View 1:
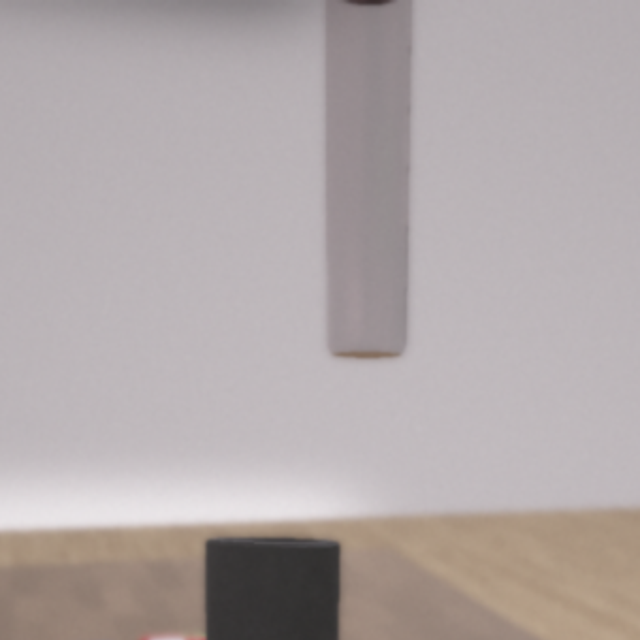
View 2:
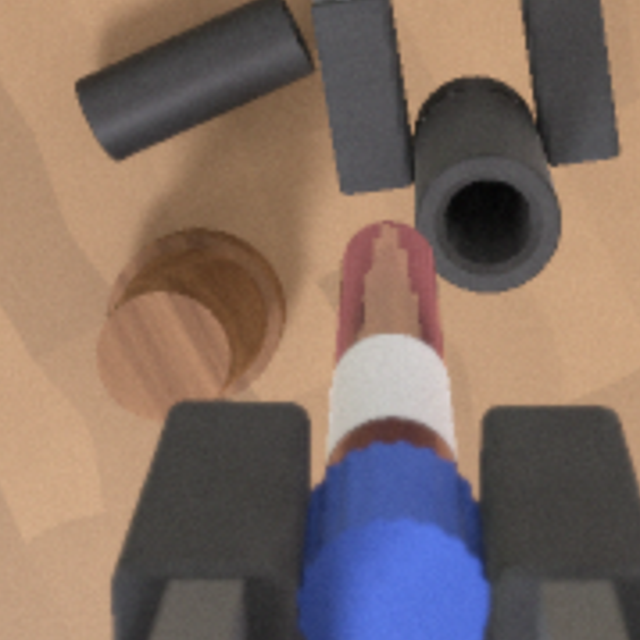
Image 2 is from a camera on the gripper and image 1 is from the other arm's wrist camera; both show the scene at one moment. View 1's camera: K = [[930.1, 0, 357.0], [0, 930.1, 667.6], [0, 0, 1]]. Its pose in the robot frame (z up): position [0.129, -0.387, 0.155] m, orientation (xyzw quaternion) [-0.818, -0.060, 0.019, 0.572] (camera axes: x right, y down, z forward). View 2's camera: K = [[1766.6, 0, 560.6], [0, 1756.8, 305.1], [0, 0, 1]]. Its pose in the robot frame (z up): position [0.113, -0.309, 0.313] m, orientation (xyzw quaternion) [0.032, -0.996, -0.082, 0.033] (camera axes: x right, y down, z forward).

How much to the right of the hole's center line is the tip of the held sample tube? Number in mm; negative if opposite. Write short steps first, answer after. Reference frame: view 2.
Tip at (388, 262), hole at (488, 224)
Gap along the axis ≈ 19.5 mm
Pushed straight in, it lands at (390, 205)
Its miss has a component of 96.7 px to the left
Scale that way ≈ 9.77 px/mm
Offset = 96.7 / 9.77 = 9.9 mm
Answer: -9.9
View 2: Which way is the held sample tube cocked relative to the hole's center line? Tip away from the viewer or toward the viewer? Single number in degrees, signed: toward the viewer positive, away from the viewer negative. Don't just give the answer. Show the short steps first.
Tip at (388, 262)
50 mm back along its center line: (391, 470)
If it were straight, that would be at (379, 493)
The difference has a component of 21.5 px toward the viewer
At about 13.98 px/mm, that's 21.5 / 13.98 = 1.5 mm
Its back end leans asin(1.5 / 50) = 2° that way, so its tip points away from the viewer
Answer: -2
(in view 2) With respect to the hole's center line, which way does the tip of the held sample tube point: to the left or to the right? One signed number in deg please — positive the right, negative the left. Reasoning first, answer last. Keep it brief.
Tip at (388, 262)
50 mm back along its center line: (391, 470)
If it were straight, that would be at (379, 493)
The difference has a component of 13.9 px to the right
At about 15.47 px/mm, that's 13.9 / 15.47 = 0.9 mm
Its back end leans asin(0.9 / 50) = 1° that way, so its tip points to the left
Answer: -1
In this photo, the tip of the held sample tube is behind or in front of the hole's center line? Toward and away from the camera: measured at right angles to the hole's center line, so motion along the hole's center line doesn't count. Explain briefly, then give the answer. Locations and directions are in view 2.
View 2: tip at (388, 262), hole at (488, 224)
View 1: tip at (366, 355), hole at (273, 539)
Let g be the gap along the axis, d the offset away from view 2's camera, and s the offset to the right in view 2
s ≈ -9.9 mm
In view 2 it looks 2.1 mm out along the axis: 0.28 g + 0.95 d + 0.09 s = 2.1
In view 1 it looks 19.3 mm out along the axis: 1.0 g + 0.05 d = 19.3
Solving: g = 19.4 mm, d = -2.6 mm
Answer: In front
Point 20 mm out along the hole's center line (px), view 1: (274, 351)
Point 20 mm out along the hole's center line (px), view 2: (497, 285)
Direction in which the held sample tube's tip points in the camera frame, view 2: [-0.10, -0.29, 0.95]
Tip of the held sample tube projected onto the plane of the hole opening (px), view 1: (362, 542)
